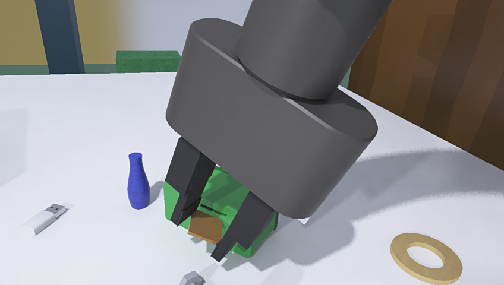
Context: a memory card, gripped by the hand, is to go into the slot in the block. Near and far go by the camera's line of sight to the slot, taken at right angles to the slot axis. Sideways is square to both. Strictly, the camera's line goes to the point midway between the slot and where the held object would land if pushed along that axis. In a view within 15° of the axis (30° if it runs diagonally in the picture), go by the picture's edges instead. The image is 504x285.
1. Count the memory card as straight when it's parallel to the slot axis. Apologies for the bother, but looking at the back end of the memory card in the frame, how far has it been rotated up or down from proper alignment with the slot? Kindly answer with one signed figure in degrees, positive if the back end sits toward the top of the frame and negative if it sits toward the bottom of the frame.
-21°
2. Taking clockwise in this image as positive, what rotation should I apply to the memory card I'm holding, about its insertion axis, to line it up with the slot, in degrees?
-22°
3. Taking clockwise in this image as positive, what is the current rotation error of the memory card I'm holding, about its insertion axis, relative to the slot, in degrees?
+22°
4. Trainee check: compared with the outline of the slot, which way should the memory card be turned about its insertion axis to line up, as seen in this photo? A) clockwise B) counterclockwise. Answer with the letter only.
B
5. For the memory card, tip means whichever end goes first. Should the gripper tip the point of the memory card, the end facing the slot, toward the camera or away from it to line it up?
Toward the camera
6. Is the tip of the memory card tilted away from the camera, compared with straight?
Yes
